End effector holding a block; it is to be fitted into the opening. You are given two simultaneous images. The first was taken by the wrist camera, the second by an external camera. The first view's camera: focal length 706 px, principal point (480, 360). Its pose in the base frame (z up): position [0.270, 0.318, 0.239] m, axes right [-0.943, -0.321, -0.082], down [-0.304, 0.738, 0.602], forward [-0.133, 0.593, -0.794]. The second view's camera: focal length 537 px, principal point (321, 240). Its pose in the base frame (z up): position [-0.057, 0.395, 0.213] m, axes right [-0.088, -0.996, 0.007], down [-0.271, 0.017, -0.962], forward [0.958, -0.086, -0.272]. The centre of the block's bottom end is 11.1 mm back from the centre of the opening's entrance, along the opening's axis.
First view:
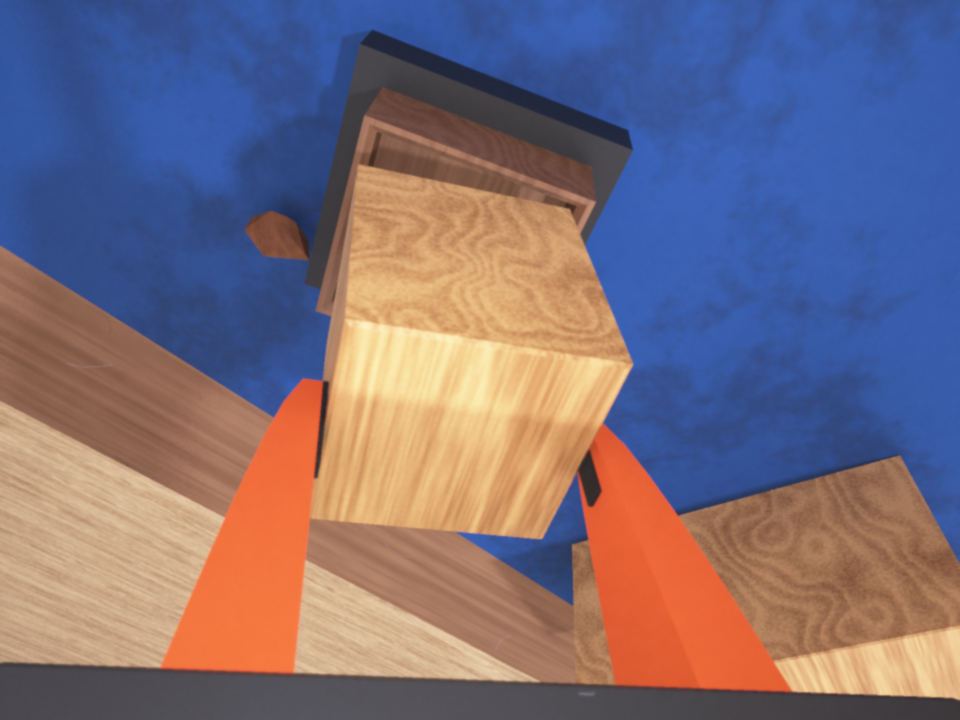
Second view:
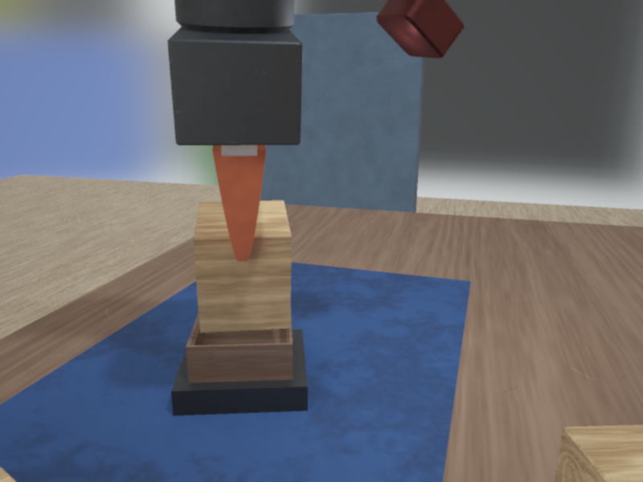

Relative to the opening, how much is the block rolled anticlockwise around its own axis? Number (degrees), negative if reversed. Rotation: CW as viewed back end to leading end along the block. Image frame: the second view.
4
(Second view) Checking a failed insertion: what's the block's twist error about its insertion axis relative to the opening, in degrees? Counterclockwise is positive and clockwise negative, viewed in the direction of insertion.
4°
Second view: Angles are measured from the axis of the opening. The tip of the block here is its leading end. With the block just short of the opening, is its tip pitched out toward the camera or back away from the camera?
Back away from the camera
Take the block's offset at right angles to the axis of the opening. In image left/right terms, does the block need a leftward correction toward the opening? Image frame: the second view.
Yes
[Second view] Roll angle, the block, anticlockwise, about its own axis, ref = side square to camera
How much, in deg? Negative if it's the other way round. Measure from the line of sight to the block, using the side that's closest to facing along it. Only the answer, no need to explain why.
0
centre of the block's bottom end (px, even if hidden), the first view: (442, 276)
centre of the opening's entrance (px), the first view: (445, 260)
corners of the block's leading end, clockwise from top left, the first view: (361, 166), (564, 209), (506, 363), (331, 336)
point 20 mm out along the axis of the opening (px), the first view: (436, 299)
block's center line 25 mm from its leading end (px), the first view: (447, 334)
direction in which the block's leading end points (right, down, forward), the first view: [-0.10, -0.64, 0.77]
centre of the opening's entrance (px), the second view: (243, 323)
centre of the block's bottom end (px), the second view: (245, 307)
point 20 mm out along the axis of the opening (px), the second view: (242, 294)
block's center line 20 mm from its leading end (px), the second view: (244, 279)
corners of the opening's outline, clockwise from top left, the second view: (205, 307), (285, 305), (286, 341), (193, 344)
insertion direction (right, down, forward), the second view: [-0.01, 0.96, 0.27]
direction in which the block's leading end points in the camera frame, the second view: [-0.04, 0.90, 0.44]
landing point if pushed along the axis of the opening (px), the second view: (245, 323)
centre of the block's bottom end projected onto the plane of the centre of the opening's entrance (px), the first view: (447, 255)
